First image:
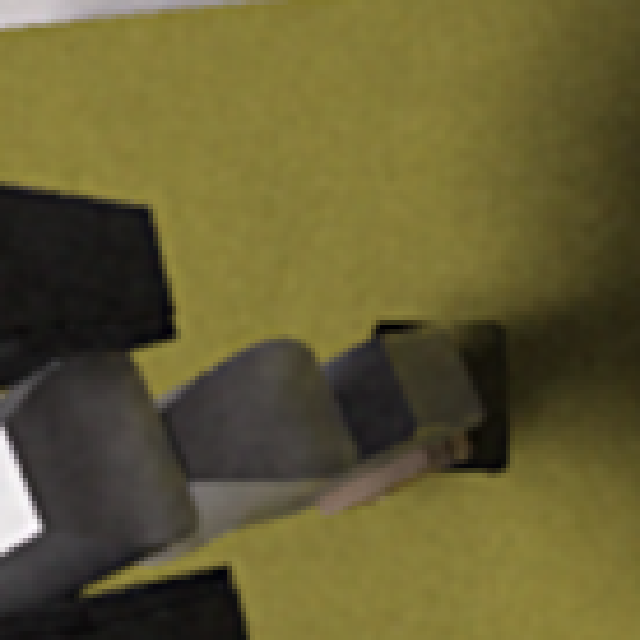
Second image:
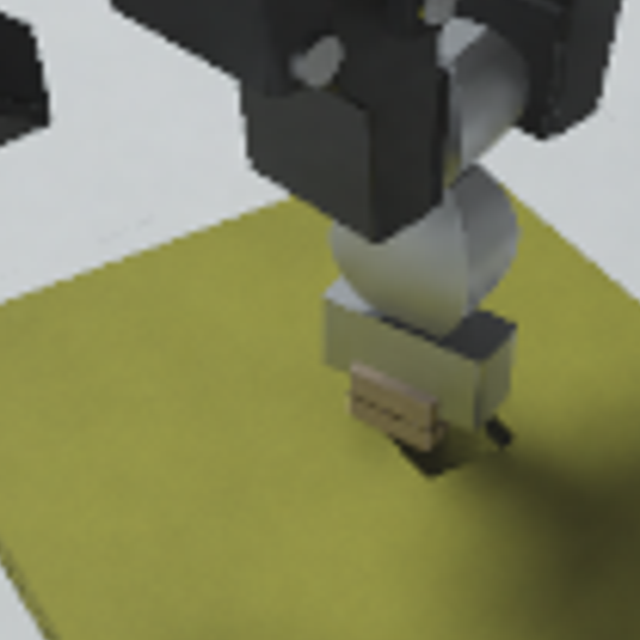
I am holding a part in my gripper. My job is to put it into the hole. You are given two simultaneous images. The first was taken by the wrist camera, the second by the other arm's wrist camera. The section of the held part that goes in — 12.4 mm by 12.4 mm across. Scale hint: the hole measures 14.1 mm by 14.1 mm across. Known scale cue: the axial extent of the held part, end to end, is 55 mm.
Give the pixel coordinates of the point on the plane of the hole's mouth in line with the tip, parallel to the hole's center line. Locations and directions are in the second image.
(412, 414)
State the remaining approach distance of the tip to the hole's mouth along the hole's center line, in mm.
1.2 mm
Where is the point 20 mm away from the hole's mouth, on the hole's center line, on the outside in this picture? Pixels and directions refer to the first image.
(321, 423)
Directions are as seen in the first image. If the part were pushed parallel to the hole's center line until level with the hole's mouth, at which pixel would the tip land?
(403, 416)
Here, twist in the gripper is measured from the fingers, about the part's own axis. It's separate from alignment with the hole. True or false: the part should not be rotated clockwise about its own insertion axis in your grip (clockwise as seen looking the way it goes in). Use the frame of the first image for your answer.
False
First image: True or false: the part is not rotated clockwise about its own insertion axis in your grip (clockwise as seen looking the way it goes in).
True
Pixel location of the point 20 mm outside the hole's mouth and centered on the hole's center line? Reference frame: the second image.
(449, 310)
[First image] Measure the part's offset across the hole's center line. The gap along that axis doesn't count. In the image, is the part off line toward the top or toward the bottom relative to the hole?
Toward the bottom
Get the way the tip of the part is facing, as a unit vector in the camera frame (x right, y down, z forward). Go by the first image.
[0.52, -0.06, 0.85]
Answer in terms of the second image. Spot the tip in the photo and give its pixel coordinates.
(412, 408)
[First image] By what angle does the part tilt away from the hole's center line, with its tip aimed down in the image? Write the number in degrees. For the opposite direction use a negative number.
+1
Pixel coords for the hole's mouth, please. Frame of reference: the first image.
(439, 395)
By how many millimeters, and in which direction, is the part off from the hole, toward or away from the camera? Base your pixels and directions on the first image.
4.3 mm away from the camera
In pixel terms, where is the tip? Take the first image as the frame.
(396, 417)
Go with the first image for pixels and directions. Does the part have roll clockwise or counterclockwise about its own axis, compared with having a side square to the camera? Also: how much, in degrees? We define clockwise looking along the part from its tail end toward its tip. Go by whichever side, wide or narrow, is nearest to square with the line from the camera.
counterclockwise, 14°
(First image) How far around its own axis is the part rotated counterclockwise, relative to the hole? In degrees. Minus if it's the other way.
+25
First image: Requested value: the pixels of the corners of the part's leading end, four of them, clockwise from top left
(324, 385), (421, 333), (472, 451), (373, 500)
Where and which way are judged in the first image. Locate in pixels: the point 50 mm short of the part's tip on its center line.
(33, 489)
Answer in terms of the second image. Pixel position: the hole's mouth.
(442, 426)
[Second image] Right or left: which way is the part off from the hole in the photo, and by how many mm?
Left, 3.9 mm
